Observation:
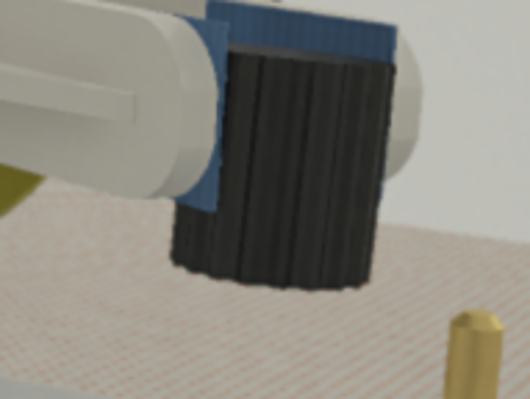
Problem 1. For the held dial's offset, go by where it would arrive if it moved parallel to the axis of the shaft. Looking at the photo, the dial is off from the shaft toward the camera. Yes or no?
Yes
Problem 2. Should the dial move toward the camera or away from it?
away
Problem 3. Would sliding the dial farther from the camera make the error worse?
No
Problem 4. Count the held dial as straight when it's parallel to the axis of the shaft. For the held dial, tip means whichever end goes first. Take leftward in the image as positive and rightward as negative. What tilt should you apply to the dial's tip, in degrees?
-2°
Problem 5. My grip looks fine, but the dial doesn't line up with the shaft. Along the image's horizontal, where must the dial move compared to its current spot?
To the right of it.
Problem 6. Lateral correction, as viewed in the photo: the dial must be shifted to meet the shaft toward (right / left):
Right
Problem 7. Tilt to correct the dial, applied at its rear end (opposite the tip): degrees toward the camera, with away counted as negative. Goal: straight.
2°
